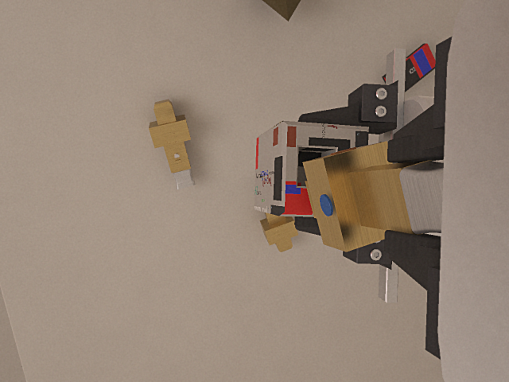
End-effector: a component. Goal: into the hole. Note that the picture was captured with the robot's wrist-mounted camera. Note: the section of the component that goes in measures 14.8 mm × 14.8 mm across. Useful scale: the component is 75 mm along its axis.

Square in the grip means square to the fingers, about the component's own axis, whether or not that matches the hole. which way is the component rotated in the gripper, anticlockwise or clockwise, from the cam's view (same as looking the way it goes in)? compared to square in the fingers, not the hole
anticlockwise
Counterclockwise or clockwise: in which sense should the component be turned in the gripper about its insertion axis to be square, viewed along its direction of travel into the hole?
Clockwise
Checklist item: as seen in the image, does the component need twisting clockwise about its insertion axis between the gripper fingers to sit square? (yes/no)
Yes
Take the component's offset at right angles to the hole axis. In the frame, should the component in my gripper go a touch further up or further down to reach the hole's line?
up
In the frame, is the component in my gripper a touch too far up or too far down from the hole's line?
down
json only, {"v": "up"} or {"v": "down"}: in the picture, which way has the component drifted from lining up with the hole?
{"v": "down"}
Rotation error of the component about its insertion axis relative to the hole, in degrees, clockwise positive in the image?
-17
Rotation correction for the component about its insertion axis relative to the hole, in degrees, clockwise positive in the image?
+17
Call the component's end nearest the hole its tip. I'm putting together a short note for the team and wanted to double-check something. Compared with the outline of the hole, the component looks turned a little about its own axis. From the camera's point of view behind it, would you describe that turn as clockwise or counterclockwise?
Counterclockwise
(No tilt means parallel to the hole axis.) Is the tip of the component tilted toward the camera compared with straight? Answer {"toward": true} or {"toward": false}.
{"toward": true}
